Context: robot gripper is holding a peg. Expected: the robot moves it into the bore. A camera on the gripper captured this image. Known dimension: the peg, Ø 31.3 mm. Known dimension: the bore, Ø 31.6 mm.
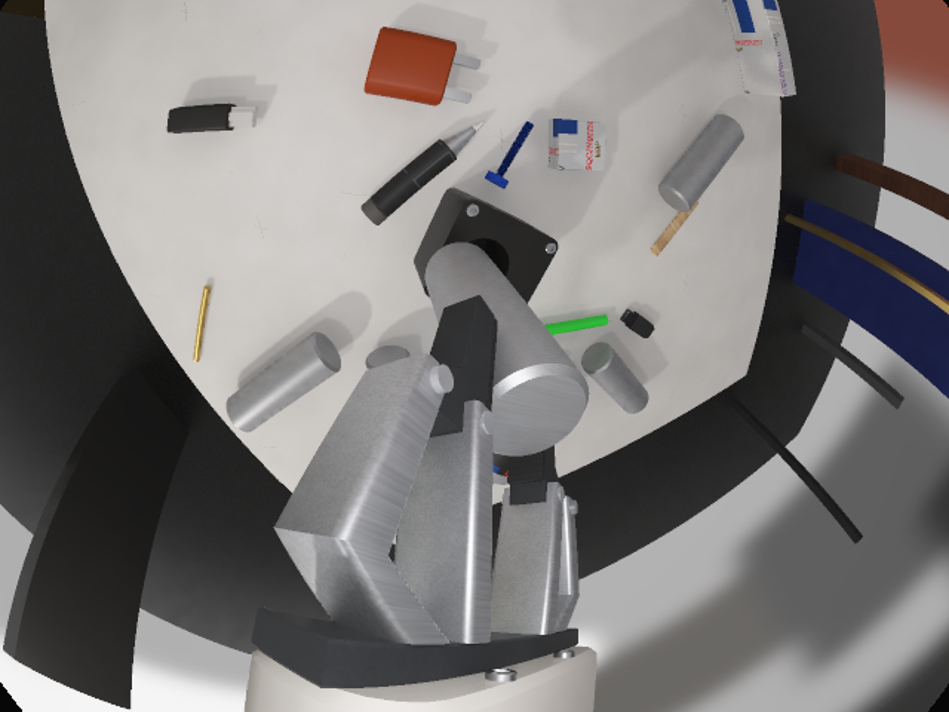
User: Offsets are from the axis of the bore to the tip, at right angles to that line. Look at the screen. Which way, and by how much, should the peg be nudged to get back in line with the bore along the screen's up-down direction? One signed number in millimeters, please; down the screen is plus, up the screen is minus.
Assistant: +7.1 mm

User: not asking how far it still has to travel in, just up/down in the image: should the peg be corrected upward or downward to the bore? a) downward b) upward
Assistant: a

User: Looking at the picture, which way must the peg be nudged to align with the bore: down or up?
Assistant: Down

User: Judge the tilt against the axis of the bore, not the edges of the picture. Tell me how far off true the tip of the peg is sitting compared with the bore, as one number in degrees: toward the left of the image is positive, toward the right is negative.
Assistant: -2°

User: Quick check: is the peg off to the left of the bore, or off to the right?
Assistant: It's off to the left.

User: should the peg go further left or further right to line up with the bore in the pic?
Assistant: further right

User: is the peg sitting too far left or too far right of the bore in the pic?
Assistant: too far left
